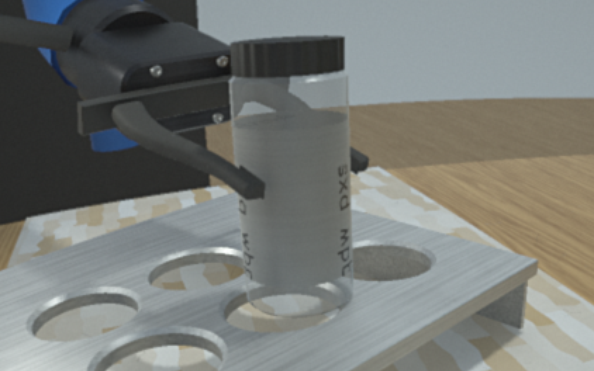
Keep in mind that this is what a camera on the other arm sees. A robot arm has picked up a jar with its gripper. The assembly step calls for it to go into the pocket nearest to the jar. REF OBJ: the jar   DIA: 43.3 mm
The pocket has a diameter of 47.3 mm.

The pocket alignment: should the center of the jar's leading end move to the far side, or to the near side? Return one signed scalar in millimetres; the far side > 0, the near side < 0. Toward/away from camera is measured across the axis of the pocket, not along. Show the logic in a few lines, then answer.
Leading end at [300, 296], pocket at [281, 302]
Gap along the axis ≈ 0.2 mm
Pushed straight in, it lands at [300, 296]
Its miss has a component of 4.4 px to the far side
Scale that way ≈ 1.05 px/mm
Offset = 4.4 / 1.05 = 4.2 mm
Answer: -4.2

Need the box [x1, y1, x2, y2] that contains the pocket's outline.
[223, 278, 340, 329]

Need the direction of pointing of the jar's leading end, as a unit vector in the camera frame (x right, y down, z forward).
[0.01, 0.88, 0.47]

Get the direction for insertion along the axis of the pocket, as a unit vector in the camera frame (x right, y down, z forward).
[0.01, 0.88, 0.47]

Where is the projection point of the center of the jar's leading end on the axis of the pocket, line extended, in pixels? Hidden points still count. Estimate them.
[281, 302]

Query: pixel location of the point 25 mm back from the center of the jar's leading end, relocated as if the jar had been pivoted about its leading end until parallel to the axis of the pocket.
[296, 238]

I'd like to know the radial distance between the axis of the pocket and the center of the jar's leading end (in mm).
8.8
